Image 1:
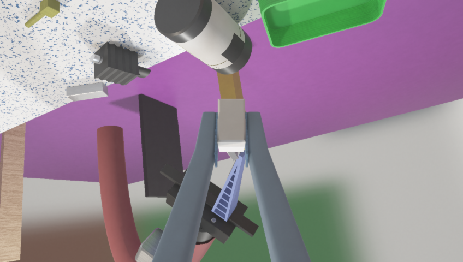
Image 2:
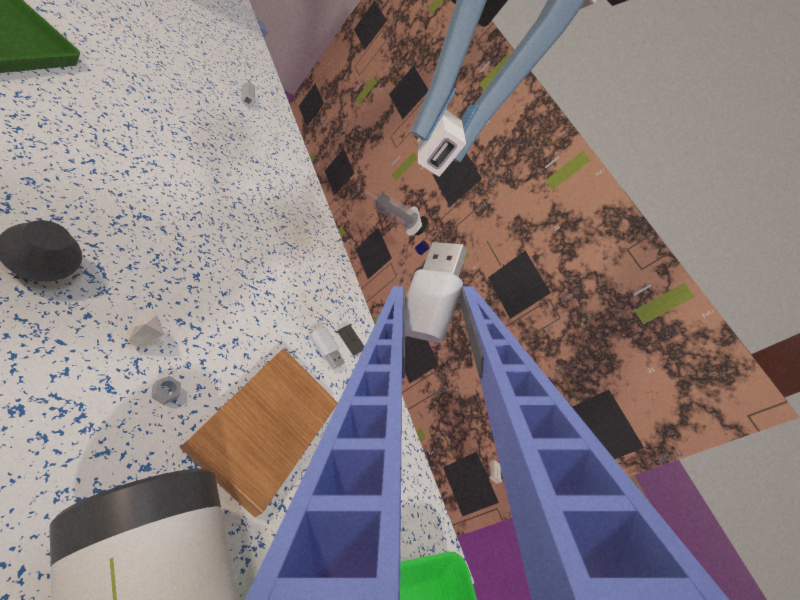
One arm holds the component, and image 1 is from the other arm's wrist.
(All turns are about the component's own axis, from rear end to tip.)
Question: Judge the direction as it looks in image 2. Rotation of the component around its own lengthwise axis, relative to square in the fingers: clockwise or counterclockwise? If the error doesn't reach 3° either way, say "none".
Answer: Counterclockwise
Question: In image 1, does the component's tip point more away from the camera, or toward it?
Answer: Toward
